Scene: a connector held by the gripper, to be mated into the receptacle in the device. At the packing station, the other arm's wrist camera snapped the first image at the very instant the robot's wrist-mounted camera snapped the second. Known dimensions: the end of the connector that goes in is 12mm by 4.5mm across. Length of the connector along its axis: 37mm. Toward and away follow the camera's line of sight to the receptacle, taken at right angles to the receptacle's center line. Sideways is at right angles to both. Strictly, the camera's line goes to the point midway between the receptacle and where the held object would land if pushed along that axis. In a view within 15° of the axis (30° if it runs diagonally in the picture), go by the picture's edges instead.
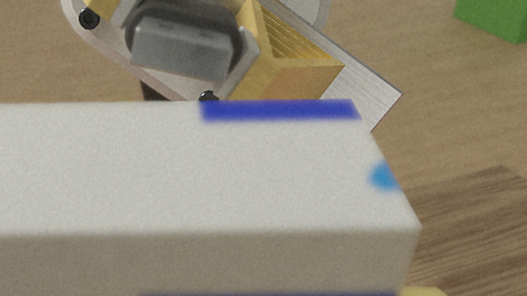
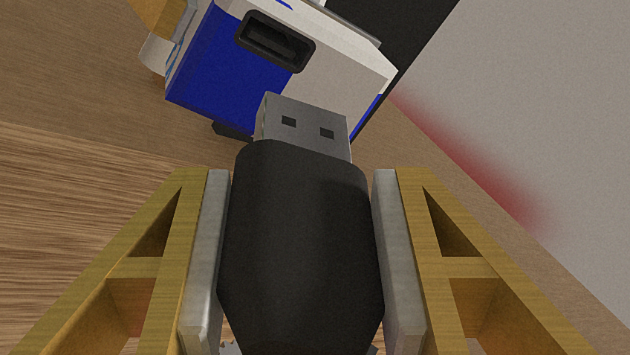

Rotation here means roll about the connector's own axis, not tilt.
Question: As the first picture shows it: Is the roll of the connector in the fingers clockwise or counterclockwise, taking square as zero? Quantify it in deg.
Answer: 21 deg counterclockwise
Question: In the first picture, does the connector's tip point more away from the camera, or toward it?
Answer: Toward
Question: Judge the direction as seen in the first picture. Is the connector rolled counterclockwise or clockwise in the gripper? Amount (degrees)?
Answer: 21 deg counterclockwise
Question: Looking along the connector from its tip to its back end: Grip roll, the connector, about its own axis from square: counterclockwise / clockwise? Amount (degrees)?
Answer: 21 deg counterclockwise
